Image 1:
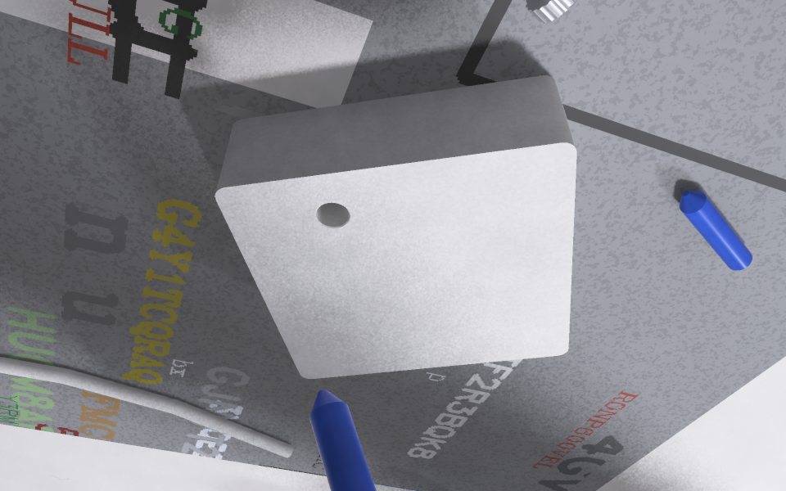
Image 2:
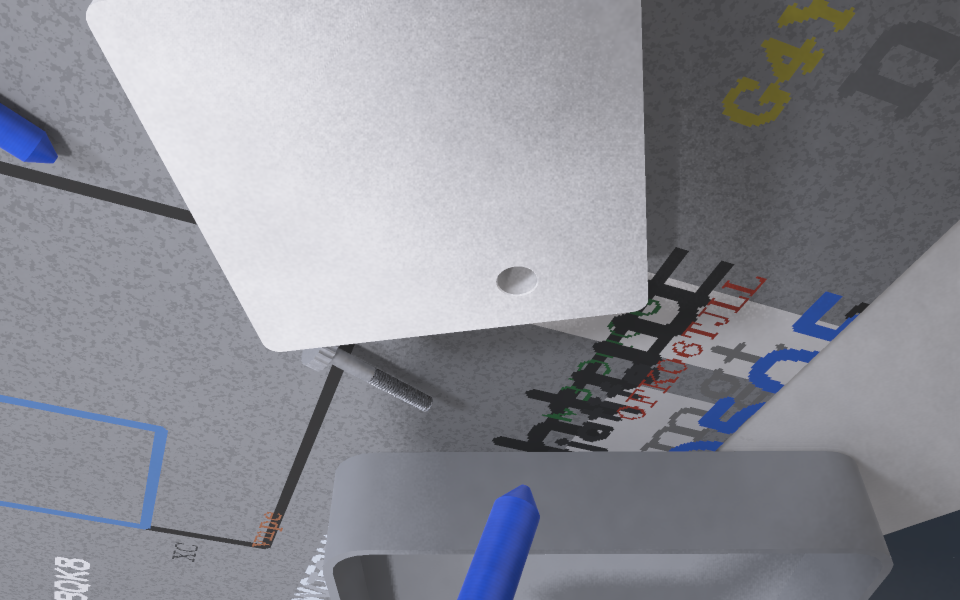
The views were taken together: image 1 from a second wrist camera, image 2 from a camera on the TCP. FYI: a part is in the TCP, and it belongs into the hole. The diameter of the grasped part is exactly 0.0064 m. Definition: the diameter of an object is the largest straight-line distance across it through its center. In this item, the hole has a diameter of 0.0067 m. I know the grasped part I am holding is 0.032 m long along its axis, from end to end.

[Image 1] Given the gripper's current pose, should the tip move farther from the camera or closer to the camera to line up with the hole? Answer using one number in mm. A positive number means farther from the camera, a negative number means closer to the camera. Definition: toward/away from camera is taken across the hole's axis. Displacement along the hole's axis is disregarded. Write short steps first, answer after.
Image 1: tip at (322, 392), hole at (332, 215)
Image 2: tip at (525, 488), hole at (517, 281)
Let g be the gap along the axis, d the offset away from image 1's camera, and s the offset to the right in image 1
s ≈ 0.6 mm
In image 1 it looks 28.8 mm out along the axis: 0.7 g + 0.72 d = 28.8
In image 2 it looks 28.1 mm out along the axis: 0.71 g - 0.69 d - 0.13 s = 28.1
Solving: g = 40.4 mm, d = 0.7 mm
Answer: -0.7
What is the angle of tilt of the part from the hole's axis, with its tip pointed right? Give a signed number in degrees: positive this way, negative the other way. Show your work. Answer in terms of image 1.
Tip at (322, 392)
10 mm back along its center line: (339, 447)
If it were straight, that would be at (318, 448)
The difference has a component of 21.6 px right
At about 6.51 px/mm, that's 21.6 / 6.51 = 3.3 mm
Its back end leans asin(3.3 / 10) = 19° that way, so its tip points left
Answer: -19
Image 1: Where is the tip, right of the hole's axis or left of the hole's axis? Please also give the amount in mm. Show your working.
Tip at (322, 392), hole at (332, 215)
Gap along the axis ≈ 40.5 mm
Pushed straight in, it lands at (335, 219)
Its miss has a component of 2.9 px right
Scale that way ≈ 4.93 px/mm
Offset = 2.9 / 4.93 = 0.6 mm
Answer: 0.6 mm right
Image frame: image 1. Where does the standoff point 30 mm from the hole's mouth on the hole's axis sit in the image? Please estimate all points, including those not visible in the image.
(323, 336)
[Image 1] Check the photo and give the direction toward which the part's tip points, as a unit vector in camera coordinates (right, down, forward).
[-0.33, -0.74, 0.59]
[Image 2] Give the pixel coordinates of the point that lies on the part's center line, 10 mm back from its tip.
(502, 550)
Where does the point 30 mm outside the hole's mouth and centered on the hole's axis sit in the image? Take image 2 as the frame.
(524, 427)
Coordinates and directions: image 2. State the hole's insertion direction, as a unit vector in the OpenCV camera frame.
[0.00, -0.73, 0.68]
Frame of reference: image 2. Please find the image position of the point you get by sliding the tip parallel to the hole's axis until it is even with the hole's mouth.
(514, 277)
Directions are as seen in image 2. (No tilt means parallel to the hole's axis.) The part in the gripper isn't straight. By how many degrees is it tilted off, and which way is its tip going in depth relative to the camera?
5°, tip away from the camera
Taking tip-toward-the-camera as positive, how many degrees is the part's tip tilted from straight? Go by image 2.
-5 degrees
